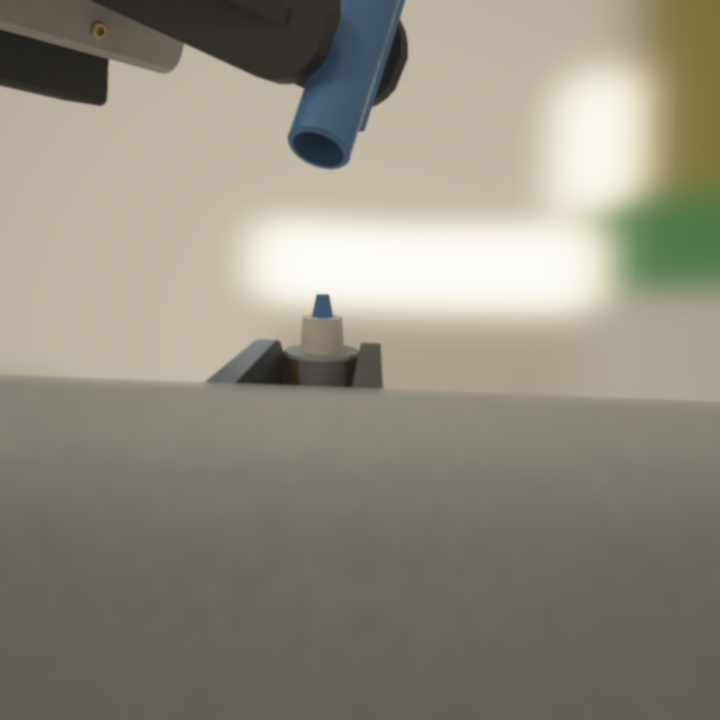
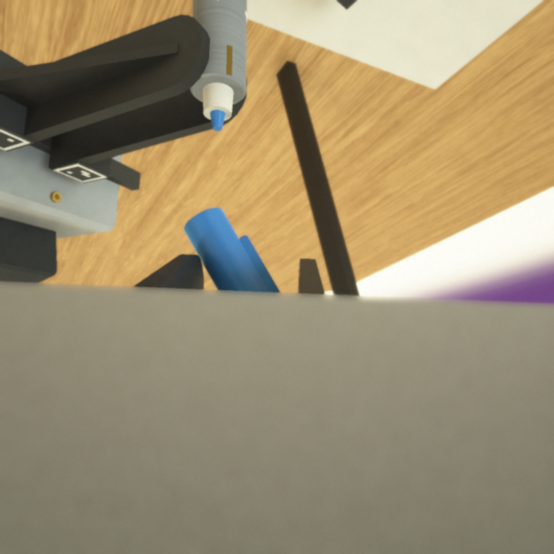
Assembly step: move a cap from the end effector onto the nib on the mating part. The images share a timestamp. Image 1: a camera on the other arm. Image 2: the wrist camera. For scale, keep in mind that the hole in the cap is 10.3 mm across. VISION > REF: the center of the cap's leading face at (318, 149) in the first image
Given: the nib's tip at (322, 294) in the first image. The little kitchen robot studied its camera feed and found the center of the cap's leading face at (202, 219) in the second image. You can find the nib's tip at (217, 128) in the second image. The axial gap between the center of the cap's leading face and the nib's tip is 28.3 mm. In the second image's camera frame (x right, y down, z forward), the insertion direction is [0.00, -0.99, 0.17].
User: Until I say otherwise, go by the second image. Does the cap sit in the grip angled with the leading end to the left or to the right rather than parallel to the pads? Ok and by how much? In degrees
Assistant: 33° left
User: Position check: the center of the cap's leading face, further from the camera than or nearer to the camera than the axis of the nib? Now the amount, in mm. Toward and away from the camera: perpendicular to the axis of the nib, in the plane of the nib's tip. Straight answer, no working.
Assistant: 1.4 mm further
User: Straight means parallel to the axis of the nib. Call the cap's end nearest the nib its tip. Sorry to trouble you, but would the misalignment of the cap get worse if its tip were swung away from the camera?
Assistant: Yes
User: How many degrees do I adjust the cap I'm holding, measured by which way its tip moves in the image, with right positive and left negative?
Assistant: 30°
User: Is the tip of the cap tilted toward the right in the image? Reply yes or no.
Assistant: no
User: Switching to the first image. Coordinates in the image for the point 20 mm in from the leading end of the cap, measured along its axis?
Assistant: (346, 66)
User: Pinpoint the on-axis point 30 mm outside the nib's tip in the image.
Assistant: (324, 143)
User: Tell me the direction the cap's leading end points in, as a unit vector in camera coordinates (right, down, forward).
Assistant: [-0.27, 0.93, -0.24]
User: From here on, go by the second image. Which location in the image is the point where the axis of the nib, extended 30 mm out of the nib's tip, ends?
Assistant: (215, 224)
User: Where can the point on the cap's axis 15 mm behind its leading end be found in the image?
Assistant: (227, 262)
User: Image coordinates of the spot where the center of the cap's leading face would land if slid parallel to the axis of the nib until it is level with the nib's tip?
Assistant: (205, 130)
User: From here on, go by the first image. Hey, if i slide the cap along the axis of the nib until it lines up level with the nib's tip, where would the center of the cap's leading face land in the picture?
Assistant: (316, 295)
